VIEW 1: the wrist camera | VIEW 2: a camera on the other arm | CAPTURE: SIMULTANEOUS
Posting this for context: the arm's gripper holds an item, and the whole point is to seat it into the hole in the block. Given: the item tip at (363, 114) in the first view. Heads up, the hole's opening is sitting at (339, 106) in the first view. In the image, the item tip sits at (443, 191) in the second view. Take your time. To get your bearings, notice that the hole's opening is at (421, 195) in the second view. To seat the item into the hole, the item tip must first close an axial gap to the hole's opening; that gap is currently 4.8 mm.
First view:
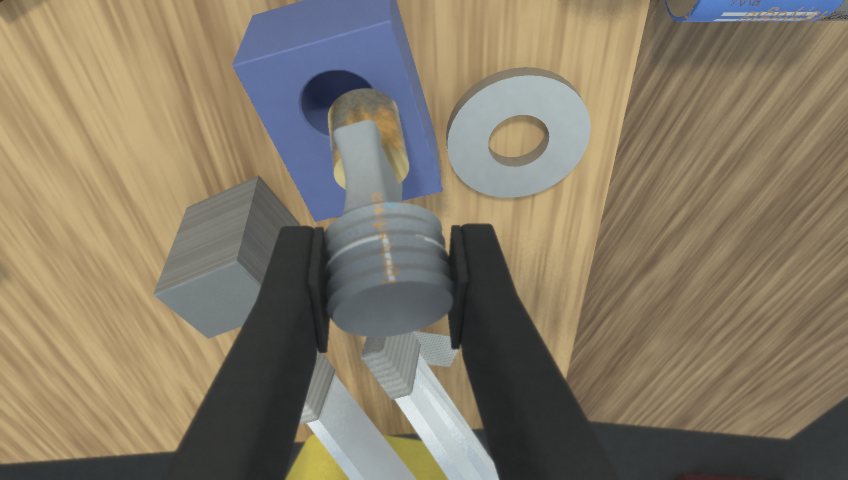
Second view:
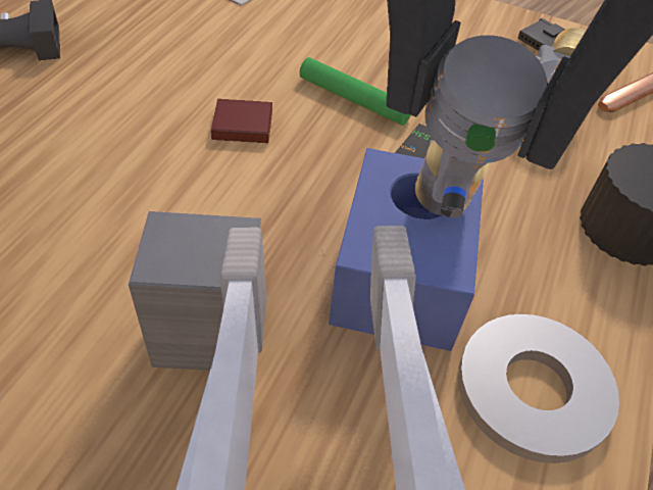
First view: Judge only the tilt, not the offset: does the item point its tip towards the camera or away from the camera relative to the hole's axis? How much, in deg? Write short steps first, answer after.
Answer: Tip at (363, 114)
50 mm back along its center line: (388, 276)
If it were straight, that would be at (357, 243)
The difference has a component of 37.6 px away from the camera
At about 3.36 px/mm, that's 37.6 / 3.36 = 11.2 mm
Its rear end leans asin(11.2 / 50) = 13° that way, so its tip points towards the camera
Answer: 13° towards

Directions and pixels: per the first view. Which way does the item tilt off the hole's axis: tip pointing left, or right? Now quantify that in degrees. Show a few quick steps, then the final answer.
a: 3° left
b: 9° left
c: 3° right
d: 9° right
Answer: Tip at (363, 114)
50 mm back along its center line: (388, 276)
If it were straight, that would be at (357, 243)
The difference has a component of 35.7 px right
At about 4.75 px/mm, that's 35.7 / 4.75 = 7.5 mm
Its rear end leans asin(7.5 / 50) = 9° that way, so its tip points left
Answer: b

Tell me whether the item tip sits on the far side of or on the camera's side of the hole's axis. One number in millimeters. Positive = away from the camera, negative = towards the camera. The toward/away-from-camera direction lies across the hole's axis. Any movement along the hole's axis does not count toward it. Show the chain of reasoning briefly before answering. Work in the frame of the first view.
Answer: The first view: tip at (363, 114), hole at (339, 106)
The second view: tip at (443, 191), hole at (421, 195)
Let g be the gap along the axis, d the offset away from the first view's camera, and s the offset to the right in the first view
s ≈ 6.4 mm
In the first view it looks 1.0 mm out along the axis: 0.5 g + 0.86 d - 0.03 s = 1.0
In the second view it looks 2.8 mm out along the axis: 0.72 g - 0.65 d - 0.24 s = 2.8
Solving: g = 4.8 mm, d = -1.4 mm
Answer: -1.4

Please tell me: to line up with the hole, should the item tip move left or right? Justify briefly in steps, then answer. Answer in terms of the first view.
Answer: Tip at (363, 114), hole at (339, 106)
Gap along the axis ≈ 4.8 mm
Pushed straight in, it lands at (363, 105)
Its miss has a component of 23.7 px right
Scale that way ≈ 3.72 px/mm
Offset = 23.7 / 3.72 = 6.4 mm
Answer: Left
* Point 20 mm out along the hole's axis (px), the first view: (335, 148)
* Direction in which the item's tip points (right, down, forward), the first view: [-0.17, -0.83, 0.53]
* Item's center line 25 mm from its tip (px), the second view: (461, 149)
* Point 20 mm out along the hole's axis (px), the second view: (433, 150)
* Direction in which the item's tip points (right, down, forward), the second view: [-0.06, 0.41, 0.91]
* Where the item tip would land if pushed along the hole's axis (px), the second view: (440, 201)
